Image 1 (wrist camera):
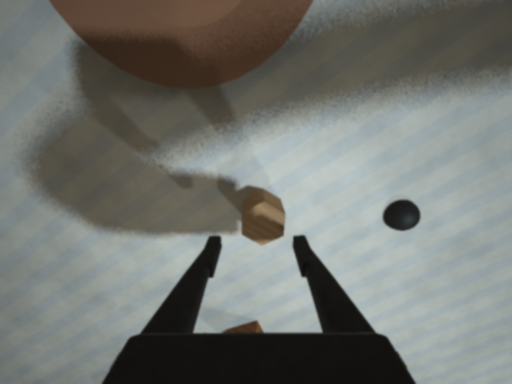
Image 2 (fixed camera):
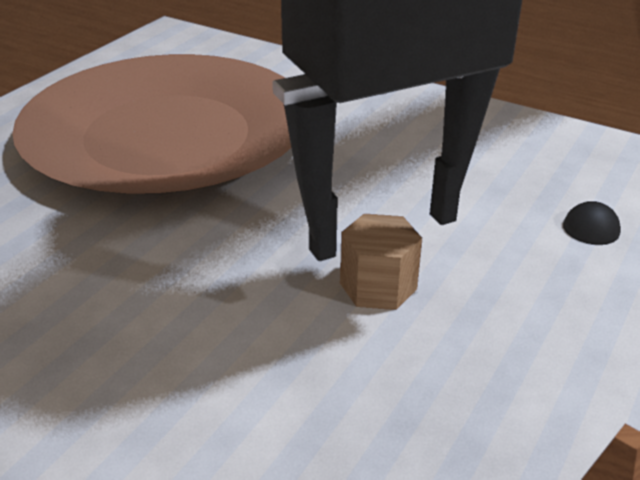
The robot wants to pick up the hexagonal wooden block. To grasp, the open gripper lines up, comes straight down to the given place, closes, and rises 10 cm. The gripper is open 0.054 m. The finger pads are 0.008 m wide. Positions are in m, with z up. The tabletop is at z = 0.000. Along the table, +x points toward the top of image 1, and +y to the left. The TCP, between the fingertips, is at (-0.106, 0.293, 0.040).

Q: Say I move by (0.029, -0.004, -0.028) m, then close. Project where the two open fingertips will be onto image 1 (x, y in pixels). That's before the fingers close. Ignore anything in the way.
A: (229, 193) and (293, 193)

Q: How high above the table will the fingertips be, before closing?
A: 0.013 m

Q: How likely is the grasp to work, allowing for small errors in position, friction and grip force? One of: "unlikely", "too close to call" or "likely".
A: unlikely

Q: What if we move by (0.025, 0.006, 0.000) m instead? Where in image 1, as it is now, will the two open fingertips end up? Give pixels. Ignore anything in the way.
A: (211, 212) and (286, 211)

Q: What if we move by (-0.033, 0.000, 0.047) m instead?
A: (211, 335) and (303, 334)

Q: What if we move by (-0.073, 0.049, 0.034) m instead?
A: (151, 355) and (226, 355)

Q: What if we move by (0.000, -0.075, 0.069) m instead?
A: (369, 333) and (496, 333)
